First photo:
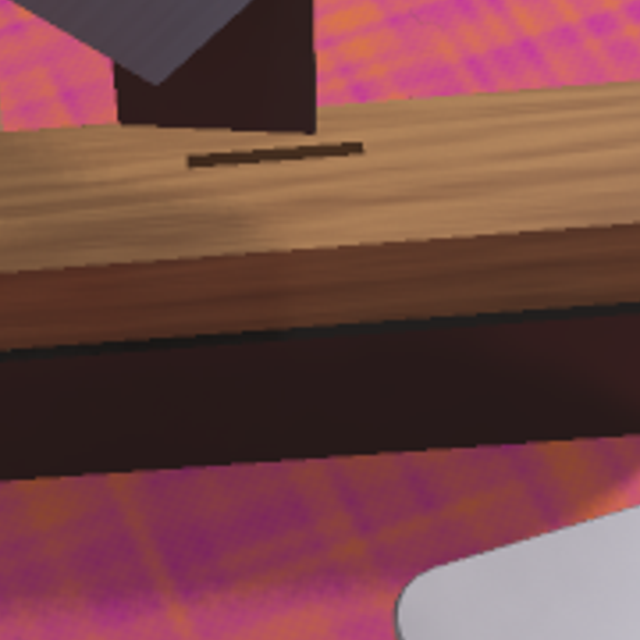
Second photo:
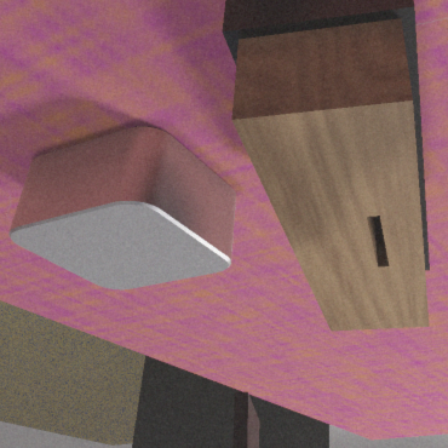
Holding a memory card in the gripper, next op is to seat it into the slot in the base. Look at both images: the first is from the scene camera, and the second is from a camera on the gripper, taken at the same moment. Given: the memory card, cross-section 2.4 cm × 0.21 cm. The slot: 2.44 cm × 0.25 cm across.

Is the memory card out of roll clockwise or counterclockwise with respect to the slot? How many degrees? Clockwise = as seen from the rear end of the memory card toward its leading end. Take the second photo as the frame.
Clockwise, 9°
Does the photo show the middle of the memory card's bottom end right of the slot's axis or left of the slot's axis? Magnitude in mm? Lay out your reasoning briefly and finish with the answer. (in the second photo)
Leading end at [248, 406], slot at [378, 243]
Gap along the axis ≈ 30.4 mm
Pushed straight in, it lands at [256, 237]
Its miss has a component of 122.2 px left
Scale that way ≈ 5.0 px/mm
Offset = 122.2 / 5.0 = 24.4 mm
Answer: Left, 24.4 mm
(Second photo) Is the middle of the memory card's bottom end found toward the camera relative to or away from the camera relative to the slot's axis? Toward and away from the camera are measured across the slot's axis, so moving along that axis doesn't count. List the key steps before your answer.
The second photo: leading end at [248, 406], slot at [378, 243]
The first photo: leading end at [217, 125], slot at [274, 154]
Let g be the gap along the axis, d the offset away from the second photo's camera, and s the offset to the right in the second photo
s ≈ -24.5 mm
In the second photo it looks 25.5 mm out along the axis: 0.91 g + 0.4 d + 0.04 s = 25.5
In the first photo it looks -6.7 mm across the axis (right is positive): 0.99 d + 0.14 s = -6.7
Solving: g = 30.6 mm, d = -3.3 mm
Answer: Toward
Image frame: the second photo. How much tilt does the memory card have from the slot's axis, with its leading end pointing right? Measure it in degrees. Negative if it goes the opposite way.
-2
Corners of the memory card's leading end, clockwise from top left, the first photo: [121, 114], [317, 123], [315, 135], [118, 126]
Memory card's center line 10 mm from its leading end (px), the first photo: [213, 63]
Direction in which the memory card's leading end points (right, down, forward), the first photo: [0.07, 0.65, 0.75]
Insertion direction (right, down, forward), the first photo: [0.09, 0.63, 0.77]
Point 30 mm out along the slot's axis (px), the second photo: [392, 408]
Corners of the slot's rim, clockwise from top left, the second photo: [366, 216], [379, 215], [389, 266], [377, 267]
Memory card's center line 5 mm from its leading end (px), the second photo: [247, 441]
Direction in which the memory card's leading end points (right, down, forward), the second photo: [-0.02, -0.79, 0.61]
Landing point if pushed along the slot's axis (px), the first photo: [233, 288]
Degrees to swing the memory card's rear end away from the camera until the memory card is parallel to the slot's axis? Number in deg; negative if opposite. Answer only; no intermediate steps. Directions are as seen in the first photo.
-2
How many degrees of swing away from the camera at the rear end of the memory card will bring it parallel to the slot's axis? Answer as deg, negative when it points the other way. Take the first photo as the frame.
-2
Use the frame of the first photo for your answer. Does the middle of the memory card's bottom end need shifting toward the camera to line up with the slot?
No
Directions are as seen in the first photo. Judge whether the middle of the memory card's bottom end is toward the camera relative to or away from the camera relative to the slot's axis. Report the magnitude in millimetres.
Toward, 23.6 mm
